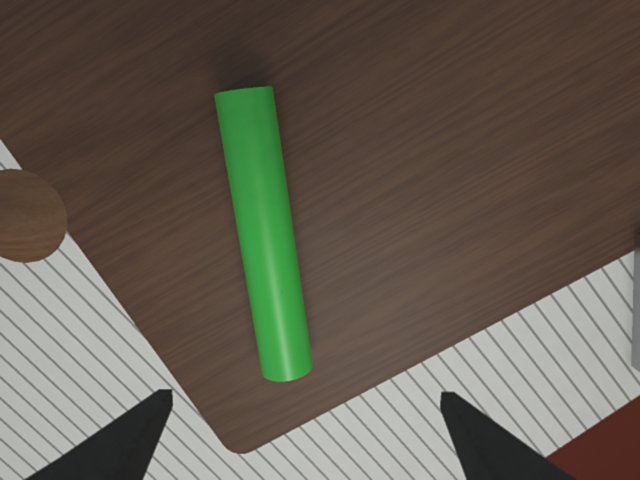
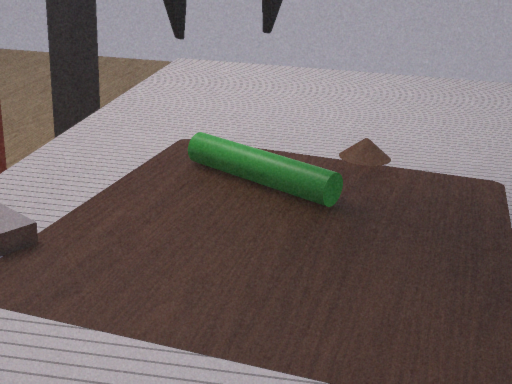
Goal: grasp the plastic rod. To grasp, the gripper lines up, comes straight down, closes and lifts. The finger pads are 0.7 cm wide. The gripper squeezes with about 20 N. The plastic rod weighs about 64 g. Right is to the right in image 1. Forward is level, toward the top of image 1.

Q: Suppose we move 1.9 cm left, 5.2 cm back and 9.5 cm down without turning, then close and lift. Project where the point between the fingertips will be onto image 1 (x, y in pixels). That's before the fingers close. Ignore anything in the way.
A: (272, 387)

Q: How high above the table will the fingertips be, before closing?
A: 1.6 cm

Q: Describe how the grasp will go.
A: The fingers miss it, and close on air.

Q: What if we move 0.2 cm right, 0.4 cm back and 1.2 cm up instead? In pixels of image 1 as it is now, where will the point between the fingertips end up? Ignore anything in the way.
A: (312, 436)

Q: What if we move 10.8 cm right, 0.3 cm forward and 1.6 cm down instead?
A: (635, 360)

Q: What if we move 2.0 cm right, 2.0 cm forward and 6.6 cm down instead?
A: (357, 268)

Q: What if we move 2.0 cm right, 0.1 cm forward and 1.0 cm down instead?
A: (370, 378)
